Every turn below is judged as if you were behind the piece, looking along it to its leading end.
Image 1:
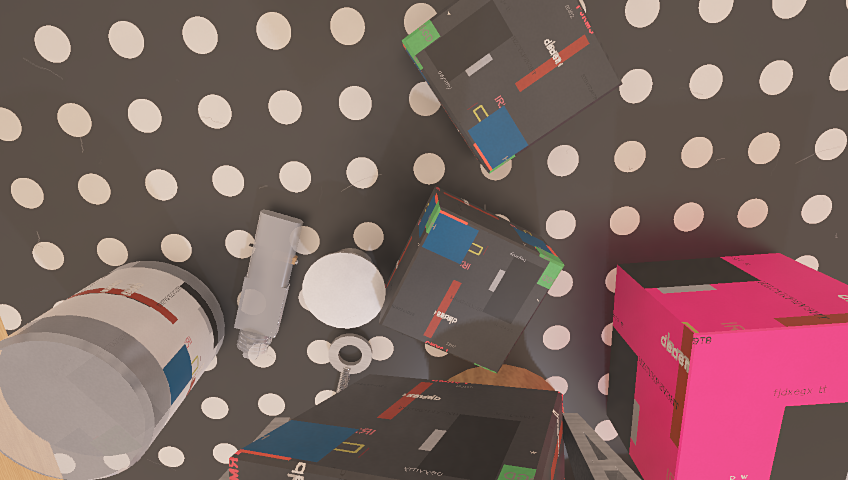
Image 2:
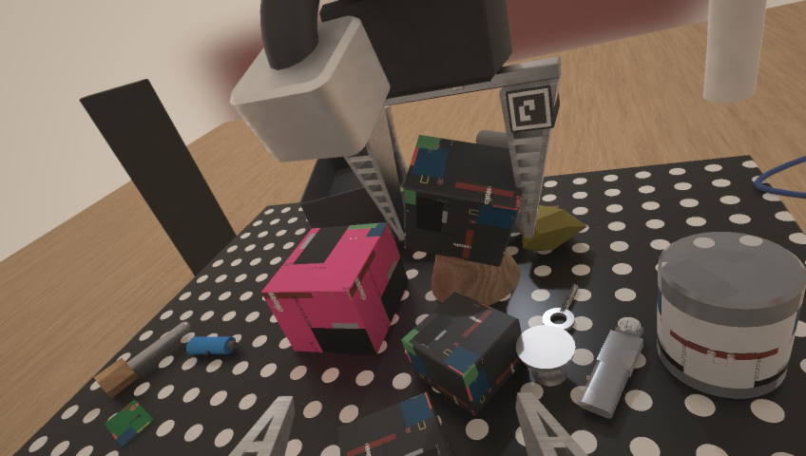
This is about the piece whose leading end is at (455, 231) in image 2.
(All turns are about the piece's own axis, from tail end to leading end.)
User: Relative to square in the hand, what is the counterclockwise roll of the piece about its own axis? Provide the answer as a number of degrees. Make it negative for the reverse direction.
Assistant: 21

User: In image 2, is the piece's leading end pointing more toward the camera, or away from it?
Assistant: toward
